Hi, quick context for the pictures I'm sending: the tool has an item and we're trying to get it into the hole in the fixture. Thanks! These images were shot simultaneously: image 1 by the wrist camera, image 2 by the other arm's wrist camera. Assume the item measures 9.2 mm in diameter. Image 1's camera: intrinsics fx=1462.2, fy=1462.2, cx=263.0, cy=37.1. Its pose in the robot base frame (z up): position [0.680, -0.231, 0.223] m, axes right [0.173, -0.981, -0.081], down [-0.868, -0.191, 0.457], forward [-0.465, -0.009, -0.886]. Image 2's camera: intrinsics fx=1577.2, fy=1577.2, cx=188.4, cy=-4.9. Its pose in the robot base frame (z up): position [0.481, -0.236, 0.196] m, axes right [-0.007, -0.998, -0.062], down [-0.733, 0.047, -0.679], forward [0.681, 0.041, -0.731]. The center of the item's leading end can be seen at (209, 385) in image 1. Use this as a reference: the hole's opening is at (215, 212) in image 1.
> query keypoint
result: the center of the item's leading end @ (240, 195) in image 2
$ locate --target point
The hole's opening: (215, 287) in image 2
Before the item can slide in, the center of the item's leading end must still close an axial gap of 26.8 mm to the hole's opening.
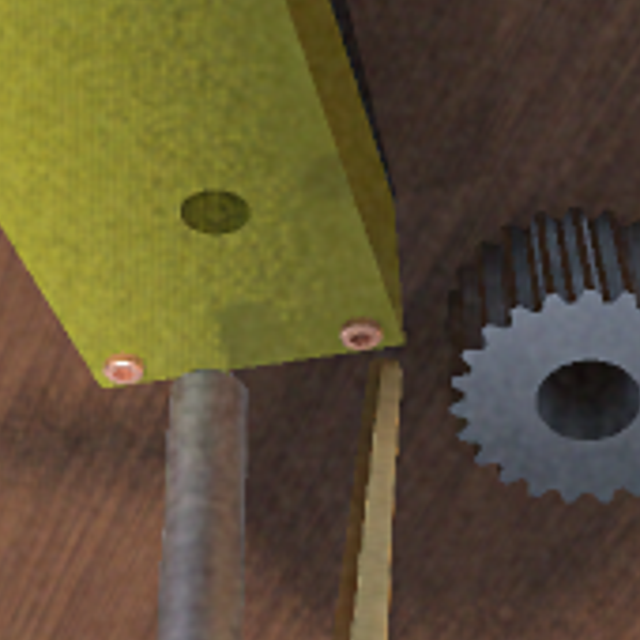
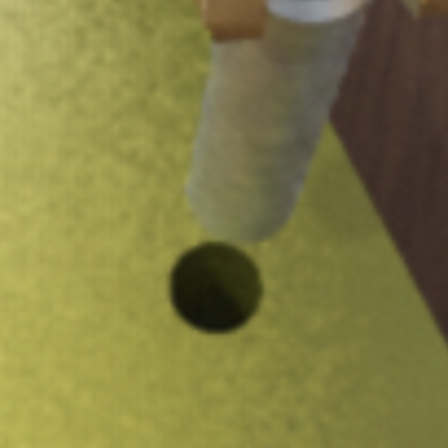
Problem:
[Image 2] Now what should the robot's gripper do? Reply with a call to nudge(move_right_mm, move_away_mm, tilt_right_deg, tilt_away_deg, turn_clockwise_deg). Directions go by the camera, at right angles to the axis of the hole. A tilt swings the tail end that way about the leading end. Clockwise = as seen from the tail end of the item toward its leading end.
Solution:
nudge(0.0, 0.0, 0, 0, 0)
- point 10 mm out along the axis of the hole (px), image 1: (213, 273)
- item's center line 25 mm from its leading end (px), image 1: (201, 584)
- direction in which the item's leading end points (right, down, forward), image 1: [0.00, -0.70, 0.72]
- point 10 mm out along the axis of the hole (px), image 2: (224, 256)
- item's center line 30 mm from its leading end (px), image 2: (282, 44)
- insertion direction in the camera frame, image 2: [-0.07, 0.45, 0.89]
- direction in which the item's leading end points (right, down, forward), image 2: [-0.07, 0.45, 0.89]
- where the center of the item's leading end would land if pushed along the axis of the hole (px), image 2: (215, 287)
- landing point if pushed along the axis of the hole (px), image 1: (215, 212)
